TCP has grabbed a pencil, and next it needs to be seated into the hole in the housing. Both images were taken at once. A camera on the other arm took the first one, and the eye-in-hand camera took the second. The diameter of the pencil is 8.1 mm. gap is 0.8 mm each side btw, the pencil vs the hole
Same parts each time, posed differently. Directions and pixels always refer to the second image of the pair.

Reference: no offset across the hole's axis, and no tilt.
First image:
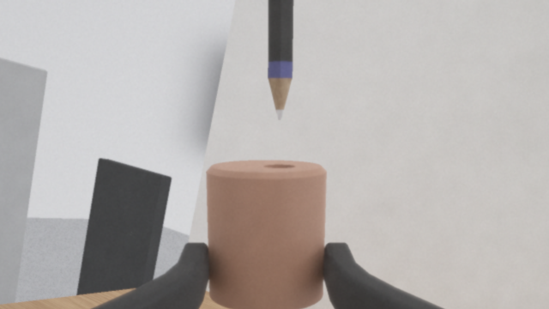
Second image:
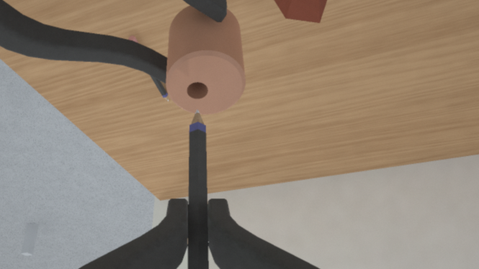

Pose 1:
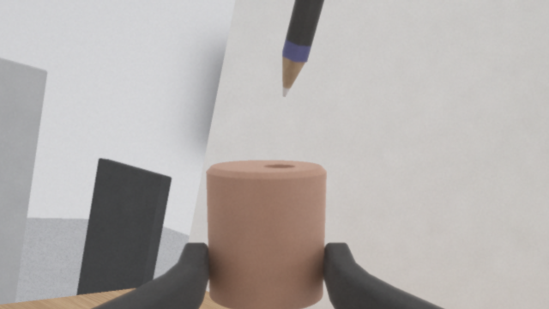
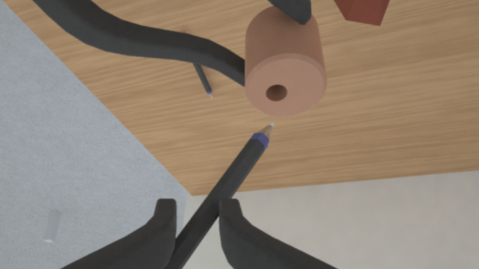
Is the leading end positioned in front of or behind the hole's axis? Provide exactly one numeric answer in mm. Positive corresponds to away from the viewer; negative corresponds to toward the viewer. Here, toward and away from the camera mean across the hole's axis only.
-0.5
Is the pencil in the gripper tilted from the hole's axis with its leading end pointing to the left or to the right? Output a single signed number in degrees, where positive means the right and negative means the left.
26
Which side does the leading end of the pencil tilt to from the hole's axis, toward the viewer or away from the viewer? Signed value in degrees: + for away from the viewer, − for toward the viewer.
6
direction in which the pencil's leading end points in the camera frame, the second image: [0.52, -0.67, 0.53]

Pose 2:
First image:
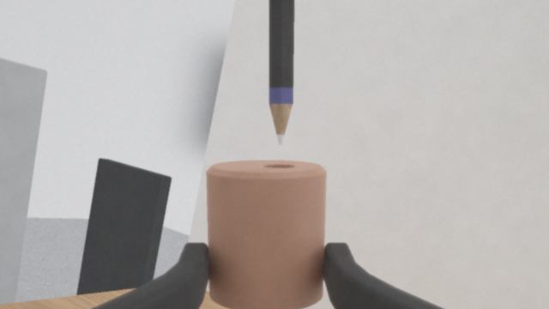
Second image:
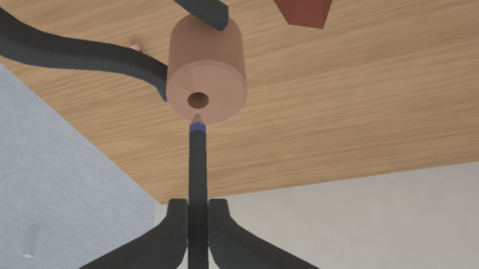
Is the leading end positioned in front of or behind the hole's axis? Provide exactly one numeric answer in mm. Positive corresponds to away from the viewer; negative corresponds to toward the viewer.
0.1
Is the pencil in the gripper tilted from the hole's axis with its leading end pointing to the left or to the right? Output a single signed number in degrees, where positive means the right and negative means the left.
0
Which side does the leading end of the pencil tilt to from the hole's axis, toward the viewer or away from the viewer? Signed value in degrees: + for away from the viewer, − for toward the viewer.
0
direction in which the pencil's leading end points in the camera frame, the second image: [0.02, -0.78, 0.62]

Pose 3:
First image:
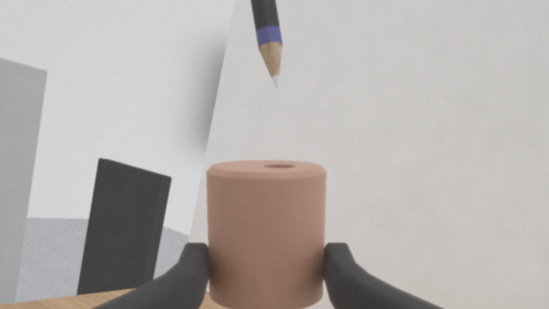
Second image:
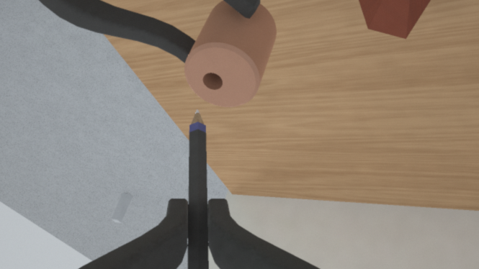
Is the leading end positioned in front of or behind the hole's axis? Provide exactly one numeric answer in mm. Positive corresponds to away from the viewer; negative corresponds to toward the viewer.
-1.1
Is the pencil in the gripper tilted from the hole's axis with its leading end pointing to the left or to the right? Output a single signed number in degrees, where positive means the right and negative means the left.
-16
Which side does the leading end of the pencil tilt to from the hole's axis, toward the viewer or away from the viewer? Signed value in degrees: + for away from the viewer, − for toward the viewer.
6
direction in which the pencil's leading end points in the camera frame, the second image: [0.02, -0.78, 0.62]
